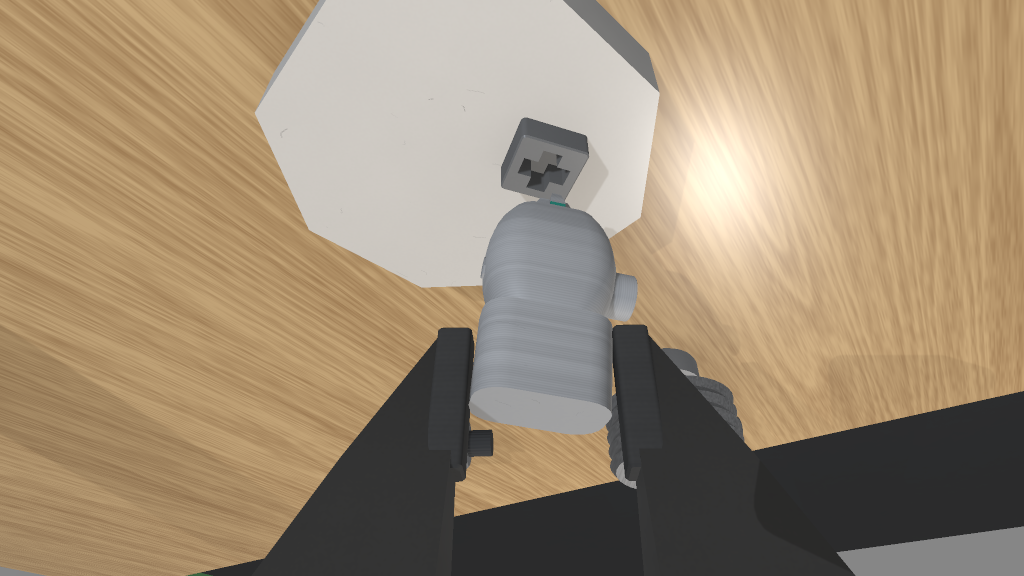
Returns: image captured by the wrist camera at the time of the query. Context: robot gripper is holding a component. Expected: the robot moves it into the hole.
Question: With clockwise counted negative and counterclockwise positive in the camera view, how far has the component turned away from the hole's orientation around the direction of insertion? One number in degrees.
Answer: +8°
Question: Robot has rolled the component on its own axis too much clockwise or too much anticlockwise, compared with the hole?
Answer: anticlockwise
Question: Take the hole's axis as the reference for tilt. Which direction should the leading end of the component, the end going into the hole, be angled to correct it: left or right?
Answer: left
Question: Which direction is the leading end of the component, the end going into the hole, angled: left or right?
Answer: right
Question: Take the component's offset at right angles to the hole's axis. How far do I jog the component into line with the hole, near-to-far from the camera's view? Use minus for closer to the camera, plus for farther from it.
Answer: -1.1 mm
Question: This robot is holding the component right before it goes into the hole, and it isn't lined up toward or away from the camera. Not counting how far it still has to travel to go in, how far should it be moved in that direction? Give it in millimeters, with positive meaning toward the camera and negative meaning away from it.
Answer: +1.1 mm
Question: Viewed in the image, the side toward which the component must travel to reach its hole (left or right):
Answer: Left
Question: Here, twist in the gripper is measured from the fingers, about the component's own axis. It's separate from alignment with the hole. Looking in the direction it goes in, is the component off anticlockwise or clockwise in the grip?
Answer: clockwise
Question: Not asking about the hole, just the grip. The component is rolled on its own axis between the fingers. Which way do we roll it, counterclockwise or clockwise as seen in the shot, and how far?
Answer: Counterclockwise, 14°
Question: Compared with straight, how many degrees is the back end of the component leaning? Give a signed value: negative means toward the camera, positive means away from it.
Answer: +3°
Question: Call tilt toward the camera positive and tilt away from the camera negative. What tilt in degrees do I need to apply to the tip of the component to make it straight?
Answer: -3°
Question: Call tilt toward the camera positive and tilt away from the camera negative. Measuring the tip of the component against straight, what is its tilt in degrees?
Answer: +3°
